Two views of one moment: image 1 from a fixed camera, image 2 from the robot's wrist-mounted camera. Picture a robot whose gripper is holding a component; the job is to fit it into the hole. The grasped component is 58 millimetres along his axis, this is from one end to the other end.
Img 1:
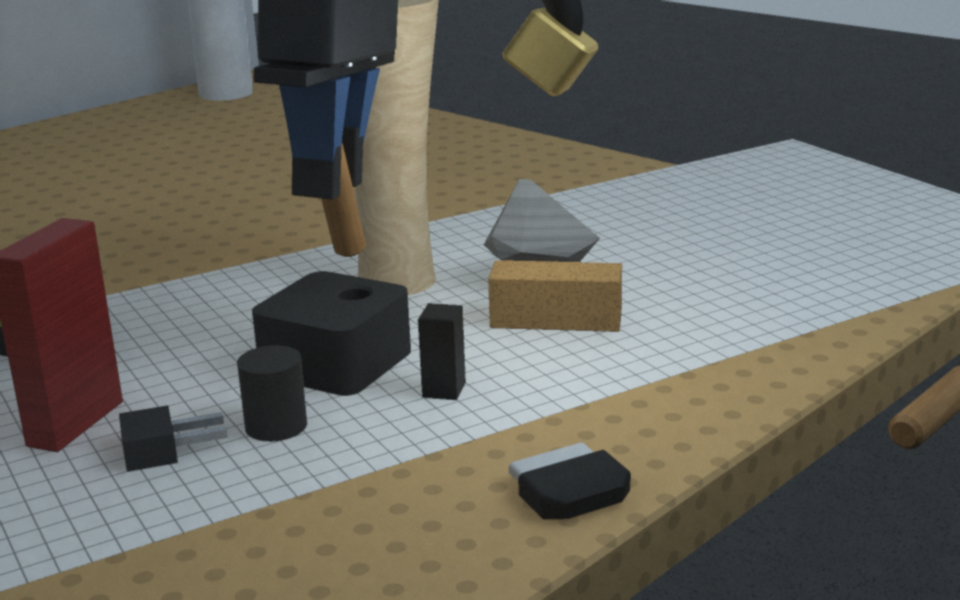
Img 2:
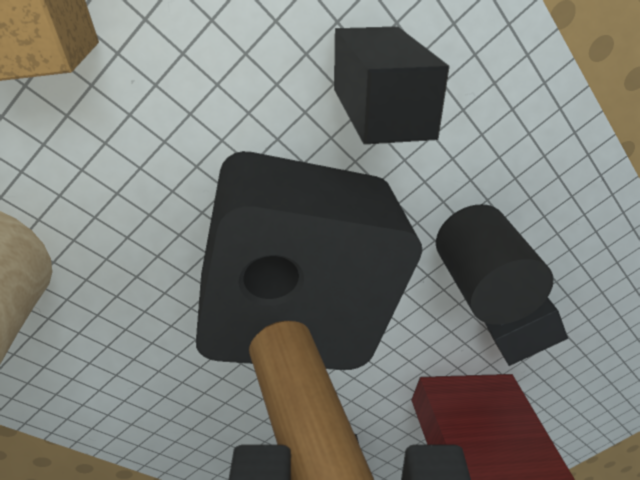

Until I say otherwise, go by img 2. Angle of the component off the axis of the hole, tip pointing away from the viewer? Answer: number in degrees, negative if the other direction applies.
-5
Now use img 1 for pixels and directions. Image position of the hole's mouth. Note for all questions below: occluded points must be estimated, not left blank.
[354, 292]
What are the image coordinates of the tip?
[350, 250]
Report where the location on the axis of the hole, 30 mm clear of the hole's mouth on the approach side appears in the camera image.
[349, 229]
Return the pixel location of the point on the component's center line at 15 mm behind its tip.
[343, 221]
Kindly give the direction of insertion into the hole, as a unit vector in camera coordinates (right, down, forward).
[0.03, 0.92, 0.40]
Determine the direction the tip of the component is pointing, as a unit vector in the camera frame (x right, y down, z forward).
[0.15, 0.82, 0.55]
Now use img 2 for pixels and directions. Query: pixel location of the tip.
[277, 336]
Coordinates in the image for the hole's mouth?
[271, 281]
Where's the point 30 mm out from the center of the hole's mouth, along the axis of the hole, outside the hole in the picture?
[281, 371]
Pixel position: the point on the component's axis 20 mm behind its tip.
[305, 412]
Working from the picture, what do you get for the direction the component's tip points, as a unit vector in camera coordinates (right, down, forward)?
[-0.34, -0.61, 0.71]
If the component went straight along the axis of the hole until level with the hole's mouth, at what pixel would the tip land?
[271, 281]
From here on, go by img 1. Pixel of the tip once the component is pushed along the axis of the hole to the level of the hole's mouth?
[354, 292]
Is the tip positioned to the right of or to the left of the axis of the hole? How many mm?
0.1 mm right
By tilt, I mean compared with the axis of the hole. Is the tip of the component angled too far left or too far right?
Too far right
